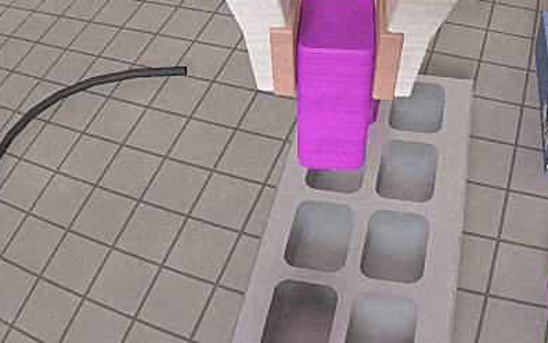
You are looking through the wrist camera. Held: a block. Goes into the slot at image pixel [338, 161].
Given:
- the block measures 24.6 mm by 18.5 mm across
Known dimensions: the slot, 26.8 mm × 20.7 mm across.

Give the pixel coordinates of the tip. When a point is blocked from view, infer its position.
[332, 137]
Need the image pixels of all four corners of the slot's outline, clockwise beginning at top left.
[318, 130], [372, 136], [360, 195], [302, 187]
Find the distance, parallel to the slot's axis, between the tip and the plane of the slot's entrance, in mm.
42.2 mm
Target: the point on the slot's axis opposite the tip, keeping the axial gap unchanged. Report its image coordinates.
[330, 79]
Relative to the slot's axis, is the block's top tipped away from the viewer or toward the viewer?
Away
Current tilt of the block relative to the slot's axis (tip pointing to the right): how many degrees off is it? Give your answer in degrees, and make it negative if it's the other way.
-5.7
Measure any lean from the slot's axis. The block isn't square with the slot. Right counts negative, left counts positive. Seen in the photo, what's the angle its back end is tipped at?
-5.7°
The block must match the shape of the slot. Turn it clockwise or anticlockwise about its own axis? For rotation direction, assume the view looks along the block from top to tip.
Clockwise
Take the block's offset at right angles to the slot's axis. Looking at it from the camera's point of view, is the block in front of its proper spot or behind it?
front
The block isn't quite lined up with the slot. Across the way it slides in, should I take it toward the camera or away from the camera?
away
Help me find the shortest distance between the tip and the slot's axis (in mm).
23.3 mm
